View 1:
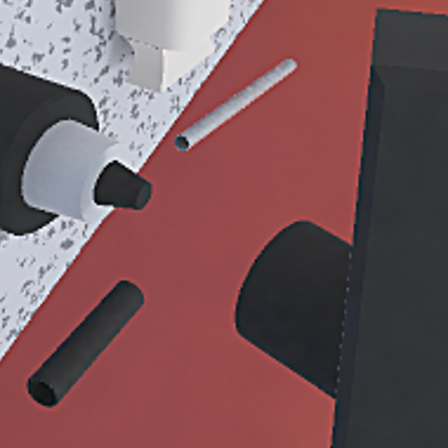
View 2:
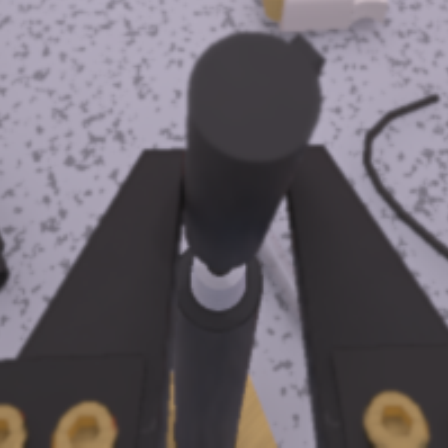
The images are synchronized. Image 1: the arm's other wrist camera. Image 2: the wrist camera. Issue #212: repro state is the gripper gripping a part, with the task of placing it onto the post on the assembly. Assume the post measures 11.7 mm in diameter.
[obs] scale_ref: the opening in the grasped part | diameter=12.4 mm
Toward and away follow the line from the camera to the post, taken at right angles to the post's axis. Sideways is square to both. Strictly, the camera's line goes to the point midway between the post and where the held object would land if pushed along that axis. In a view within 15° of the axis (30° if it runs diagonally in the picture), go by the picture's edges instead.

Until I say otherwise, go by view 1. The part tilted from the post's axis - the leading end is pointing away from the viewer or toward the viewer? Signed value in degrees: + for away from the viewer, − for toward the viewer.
10

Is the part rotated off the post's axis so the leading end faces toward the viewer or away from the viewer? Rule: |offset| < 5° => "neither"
Away

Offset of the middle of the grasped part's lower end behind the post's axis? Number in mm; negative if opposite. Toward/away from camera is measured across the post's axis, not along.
-5

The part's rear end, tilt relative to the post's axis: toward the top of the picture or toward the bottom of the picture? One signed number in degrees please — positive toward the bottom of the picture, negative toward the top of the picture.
9

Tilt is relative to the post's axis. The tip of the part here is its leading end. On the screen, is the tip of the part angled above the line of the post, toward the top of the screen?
Yes
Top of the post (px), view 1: (144, 196)
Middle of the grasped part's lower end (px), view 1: (276, 277)
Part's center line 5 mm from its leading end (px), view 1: (311, 298)
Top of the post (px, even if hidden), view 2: (221, 249)
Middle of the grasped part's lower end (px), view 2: (224, 223)
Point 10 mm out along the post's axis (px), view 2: (223, 223)
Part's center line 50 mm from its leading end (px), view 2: (251, 108)
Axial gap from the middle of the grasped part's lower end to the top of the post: 21 mm
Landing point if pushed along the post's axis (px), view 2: (219, 279)
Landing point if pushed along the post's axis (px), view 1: (116, 217)
